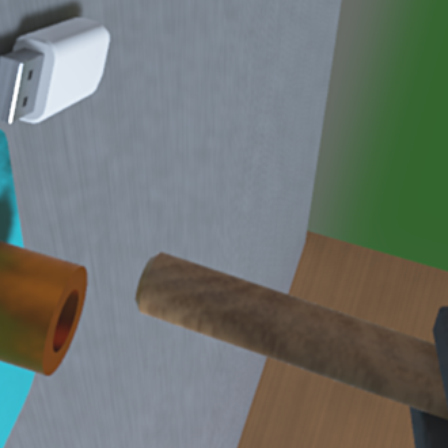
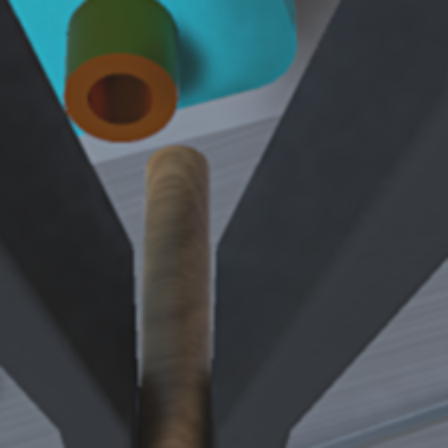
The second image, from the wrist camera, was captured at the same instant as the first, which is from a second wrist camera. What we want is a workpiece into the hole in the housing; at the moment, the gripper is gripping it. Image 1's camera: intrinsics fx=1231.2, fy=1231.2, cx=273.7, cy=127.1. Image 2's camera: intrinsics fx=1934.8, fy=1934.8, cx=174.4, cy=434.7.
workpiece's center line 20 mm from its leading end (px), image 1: [317, 339]
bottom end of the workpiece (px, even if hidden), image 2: [177, 166]
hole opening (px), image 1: [66, 320]
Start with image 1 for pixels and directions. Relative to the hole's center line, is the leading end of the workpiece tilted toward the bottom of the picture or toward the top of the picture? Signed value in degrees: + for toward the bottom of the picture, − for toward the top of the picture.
-2
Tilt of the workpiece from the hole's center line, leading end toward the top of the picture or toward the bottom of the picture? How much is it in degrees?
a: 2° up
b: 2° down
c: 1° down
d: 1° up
a
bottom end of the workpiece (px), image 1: [145, 280]
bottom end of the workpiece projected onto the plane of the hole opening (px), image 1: [81, 260]
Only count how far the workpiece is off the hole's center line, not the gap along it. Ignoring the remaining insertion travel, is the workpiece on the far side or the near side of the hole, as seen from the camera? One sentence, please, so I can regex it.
It is on the near side.
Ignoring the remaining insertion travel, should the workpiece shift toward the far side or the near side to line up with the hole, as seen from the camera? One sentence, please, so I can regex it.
It should shift toward the far side.
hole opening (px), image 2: [120, 99]
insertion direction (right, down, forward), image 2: [0.00, -0.76, 0.65]
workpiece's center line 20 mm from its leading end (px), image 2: [176, 289]
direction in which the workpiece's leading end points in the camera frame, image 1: [-0.94, -0.30, 0.16]
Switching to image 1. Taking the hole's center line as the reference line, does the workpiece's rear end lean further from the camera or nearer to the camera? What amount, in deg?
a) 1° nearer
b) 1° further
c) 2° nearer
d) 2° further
c
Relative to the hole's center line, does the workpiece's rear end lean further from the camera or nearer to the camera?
nearer
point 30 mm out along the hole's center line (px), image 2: [115, 291]
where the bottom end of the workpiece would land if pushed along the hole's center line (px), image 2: [177, 121]
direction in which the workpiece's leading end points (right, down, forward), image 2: [0.01, -0.73, 0.69]
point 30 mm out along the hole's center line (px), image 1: [324, 400]
